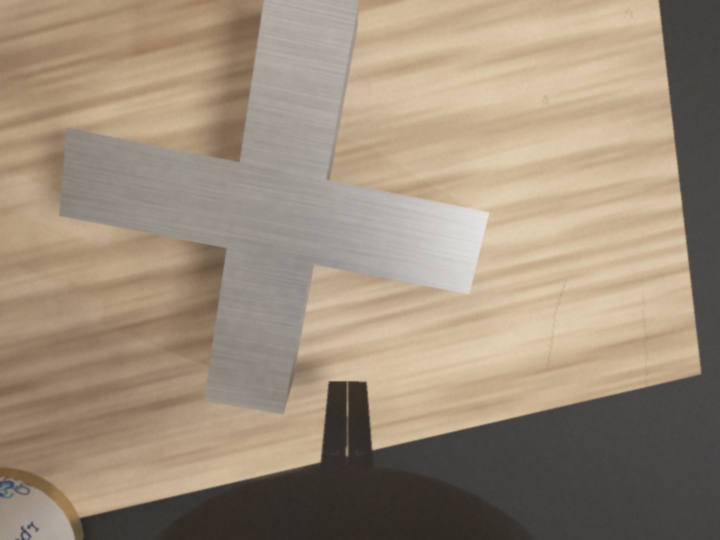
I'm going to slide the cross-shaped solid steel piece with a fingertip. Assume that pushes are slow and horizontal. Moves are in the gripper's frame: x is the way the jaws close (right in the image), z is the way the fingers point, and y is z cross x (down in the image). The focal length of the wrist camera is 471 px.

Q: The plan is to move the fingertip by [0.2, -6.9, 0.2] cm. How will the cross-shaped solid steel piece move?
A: It slides, and turns counterclockwise by about 30° (seen from above).

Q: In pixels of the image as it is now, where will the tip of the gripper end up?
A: [356, 168]

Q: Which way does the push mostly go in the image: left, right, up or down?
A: up

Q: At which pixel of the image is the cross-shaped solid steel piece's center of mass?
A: [281, 212]
